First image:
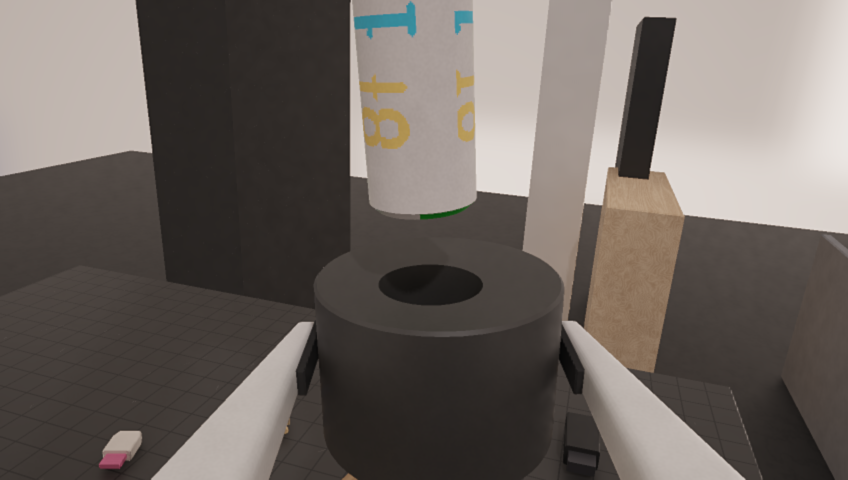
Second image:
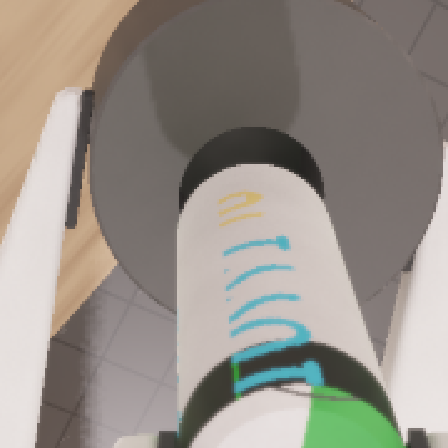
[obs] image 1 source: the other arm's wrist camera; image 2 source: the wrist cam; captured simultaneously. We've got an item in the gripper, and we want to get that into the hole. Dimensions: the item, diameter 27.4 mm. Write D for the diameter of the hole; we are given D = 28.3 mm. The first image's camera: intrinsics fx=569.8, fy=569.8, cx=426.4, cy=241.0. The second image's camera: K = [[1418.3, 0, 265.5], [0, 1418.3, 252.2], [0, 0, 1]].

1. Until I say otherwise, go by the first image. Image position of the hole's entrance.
(430, 283)

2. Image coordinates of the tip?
(423, 205)

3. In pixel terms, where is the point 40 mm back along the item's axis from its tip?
(414, 40)

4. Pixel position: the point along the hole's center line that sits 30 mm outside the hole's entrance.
(430, 174)

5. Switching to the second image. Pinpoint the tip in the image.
(253, 234)

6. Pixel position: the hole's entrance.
(251, 197)

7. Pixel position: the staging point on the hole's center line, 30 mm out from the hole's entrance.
(270, 246)

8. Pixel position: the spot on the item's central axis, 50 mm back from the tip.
(271, 344)

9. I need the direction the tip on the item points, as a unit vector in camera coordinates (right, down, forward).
[-0.06, -0.33, 0.94]

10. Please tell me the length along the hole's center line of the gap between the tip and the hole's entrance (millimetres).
21.9 mm

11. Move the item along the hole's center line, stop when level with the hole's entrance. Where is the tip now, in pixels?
(241, 200)

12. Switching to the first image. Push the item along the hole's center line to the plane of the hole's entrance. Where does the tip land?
(423, 284)

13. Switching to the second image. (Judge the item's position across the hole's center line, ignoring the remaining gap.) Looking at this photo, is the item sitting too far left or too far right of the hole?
It's sitting too far left.

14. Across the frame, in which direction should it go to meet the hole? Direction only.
right

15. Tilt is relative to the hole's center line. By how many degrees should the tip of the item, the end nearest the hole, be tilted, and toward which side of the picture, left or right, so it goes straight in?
3° to the left

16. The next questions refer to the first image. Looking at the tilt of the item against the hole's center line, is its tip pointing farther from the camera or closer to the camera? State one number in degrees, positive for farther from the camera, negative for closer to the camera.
+1

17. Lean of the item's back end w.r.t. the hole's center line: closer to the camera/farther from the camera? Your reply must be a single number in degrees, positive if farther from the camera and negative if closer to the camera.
-1
